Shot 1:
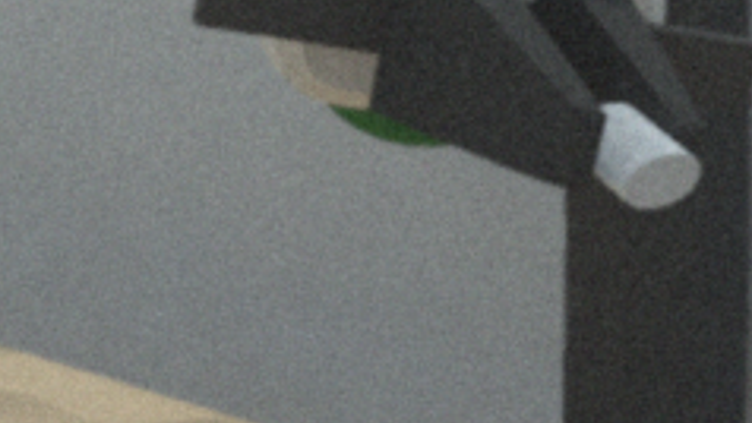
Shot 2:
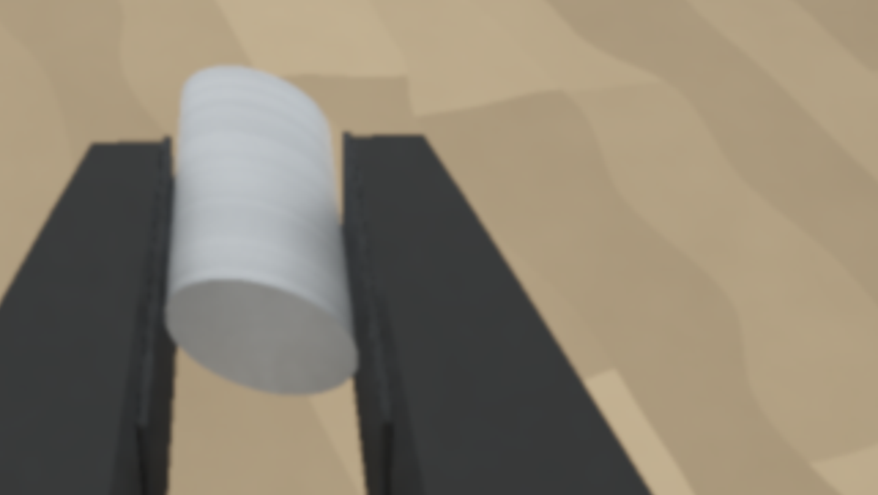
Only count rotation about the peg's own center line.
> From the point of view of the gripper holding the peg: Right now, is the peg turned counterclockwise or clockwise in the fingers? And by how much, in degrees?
30° clockwise

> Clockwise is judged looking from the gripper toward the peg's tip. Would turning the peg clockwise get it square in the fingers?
no

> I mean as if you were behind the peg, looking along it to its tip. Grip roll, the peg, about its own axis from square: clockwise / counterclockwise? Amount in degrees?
30° clockwise

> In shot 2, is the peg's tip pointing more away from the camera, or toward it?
away
